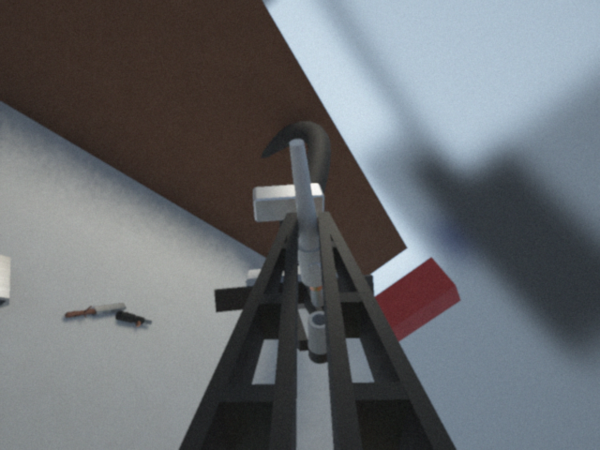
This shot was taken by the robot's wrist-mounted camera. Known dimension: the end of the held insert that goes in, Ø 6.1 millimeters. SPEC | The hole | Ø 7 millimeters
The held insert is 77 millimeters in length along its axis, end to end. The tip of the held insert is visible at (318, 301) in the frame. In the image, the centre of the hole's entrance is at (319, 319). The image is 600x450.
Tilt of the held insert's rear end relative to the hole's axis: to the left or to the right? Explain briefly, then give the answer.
Tip at (318, 301)
50 mm back along its center line: (306, 210)
If it were straight, that would be at (318, 203)
The difference has a component of 11.9 px to the left
At about 2.69 px/mm, that's 11.9 / 2.69 = 4.4 mm
Its rear end leans asin(4.4 / 50) = 5° that way, so its tip points to the right
So: Left

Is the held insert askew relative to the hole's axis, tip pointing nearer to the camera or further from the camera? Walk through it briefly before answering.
If it were straight, the held insert would be seen about 47° from end-on
It's seen about 41° from end-on
Its rear end leans 47 - 41 = 6° nearer to the camera, so its tip points further from the camera
So: Further

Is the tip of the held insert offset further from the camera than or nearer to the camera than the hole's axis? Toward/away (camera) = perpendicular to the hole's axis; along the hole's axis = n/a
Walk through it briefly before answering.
Tip at (318, 301), hole at (319, 319)
Gap along the axis ≈ 9.0 mm
Pushed straight in, it lands at (318, 316)
Its miss has a component of 3.1 px further from the camera
Scale that way ≈ 1.6 px/mm
Offset = 3.1 / 1.6 = 1.9 mm
So: Further
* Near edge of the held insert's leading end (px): (318, 307)
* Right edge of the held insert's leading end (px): (325, 301)
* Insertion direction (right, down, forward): [0.03, 0.86, 0.51]
